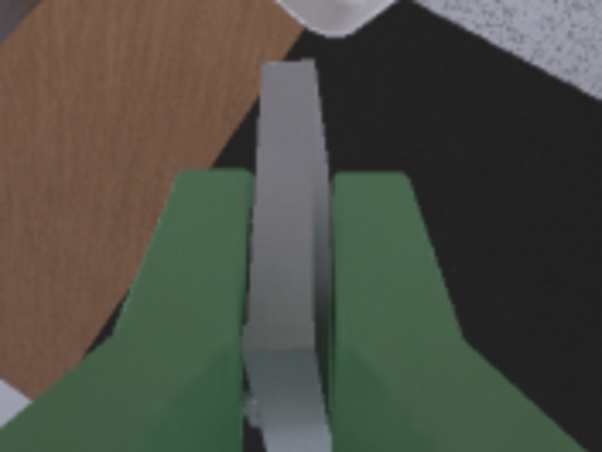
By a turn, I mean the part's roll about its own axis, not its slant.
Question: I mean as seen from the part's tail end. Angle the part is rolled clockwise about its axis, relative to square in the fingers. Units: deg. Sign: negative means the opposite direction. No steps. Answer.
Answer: -6.4
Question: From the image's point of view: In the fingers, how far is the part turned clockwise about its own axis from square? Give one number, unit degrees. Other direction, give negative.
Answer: -6.4
